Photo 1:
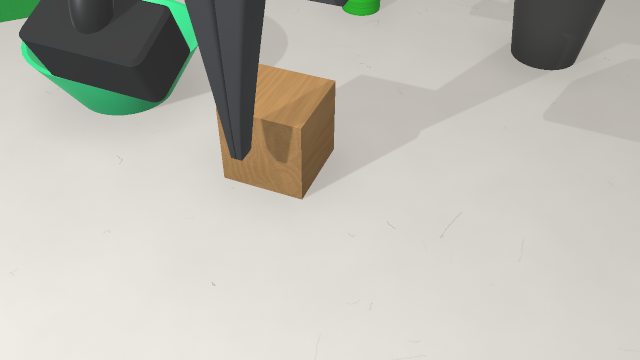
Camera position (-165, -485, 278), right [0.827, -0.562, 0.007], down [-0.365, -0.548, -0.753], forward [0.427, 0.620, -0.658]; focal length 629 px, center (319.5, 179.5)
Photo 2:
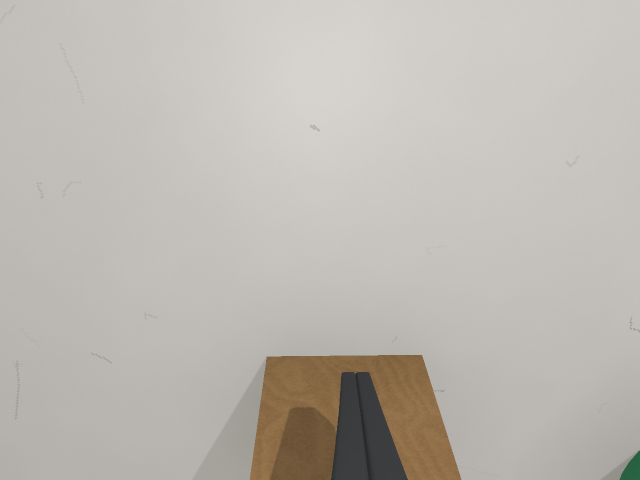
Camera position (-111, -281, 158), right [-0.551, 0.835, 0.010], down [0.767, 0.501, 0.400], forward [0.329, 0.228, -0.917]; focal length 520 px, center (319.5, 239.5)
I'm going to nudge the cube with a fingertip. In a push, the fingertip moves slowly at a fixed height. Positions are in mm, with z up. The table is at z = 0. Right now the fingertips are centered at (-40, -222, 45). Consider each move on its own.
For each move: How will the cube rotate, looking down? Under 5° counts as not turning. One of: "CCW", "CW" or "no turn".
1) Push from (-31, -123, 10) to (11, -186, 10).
CW
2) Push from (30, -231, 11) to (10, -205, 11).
no turn
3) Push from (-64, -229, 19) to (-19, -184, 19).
CW
